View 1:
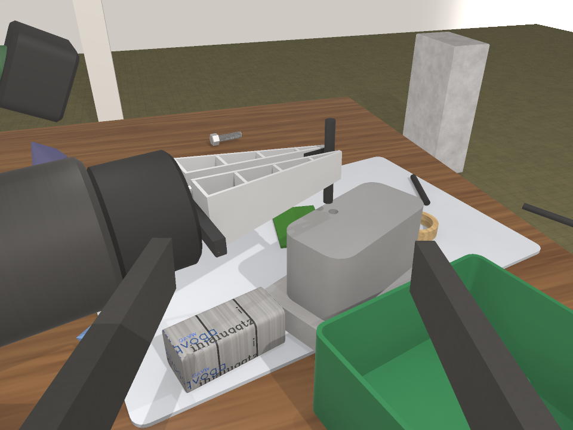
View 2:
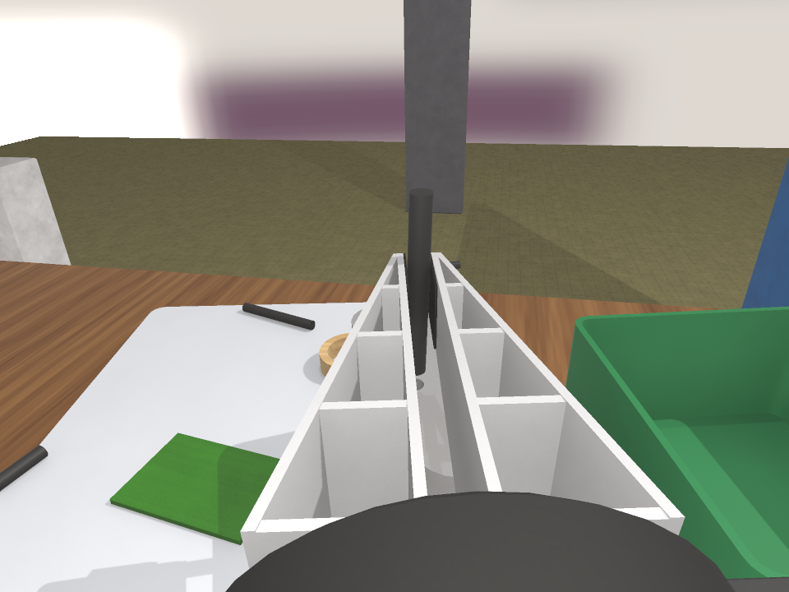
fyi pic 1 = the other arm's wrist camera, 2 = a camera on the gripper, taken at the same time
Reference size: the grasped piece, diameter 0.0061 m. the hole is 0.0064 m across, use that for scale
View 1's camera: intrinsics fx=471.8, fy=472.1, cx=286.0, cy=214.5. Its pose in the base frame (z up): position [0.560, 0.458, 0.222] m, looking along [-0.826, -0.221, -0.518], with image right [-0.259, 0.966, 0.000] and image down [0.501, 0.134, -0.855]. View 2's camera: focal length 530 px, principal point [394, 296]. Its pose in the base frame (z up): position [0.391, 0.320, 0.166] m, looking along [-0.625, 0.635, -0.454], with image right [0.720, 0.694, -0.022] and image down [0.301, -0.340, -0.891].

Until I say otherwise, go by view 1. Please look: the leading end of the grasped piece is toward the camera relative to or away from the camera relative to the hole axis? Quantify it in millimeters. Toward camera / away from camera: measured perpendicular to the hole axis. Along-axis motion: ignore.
toward, 3 mm
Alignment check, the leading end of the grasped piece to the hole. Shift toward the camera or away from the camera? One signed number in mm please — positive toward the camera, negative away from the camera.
-3
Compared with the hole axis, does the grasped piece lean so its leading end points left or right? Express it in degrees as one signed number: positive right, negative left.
1
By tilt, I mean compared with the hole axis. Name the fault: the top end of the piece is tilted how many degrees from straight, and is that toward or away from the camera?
3 degrees toward the camera
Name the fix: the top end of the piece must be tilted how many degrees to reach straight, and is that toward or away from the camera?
3 degrees away from the camera
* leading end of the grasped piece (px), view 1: [328, 201]
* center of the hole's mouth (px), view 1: [333, 211]
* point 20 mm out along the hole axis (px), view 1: [334, 183]
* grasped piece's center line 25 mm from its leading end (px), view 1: [329, 166]
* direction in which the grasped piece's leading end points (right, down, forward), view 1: [0.02, 0.83, 0.56]
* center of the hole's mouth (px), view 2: [413, 384]
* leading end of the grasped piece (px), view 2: [415, 369]
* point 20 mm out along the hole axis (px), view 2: [413, 328]
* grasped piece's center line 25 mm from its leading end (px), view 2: [417, 295]
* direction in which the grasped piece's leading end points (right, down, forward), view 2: [-0.01, 0.87, 0.49]
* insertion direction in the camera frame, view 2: [0.02, 0.89, 0.45]
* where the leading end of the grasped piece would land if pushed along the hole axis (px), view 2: [415, 393]
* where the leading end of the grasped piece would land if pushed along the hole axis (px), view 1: [327, 213]
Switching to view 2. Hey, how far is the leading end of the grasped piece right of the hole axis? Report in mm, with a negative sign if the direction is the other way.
0
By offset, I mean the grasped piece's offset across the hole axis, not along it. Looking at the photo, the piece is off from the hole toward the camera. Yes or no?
Yes
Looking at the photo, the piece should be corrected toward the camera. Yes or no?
No
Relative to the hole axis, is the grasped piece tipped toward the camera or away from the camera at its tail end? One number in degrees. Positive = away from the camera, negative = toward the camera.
-2
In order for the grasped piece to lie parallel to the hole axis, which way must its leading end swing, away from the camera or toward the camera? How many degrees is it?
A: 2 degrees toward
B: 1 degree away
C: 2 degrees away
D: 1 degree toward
A
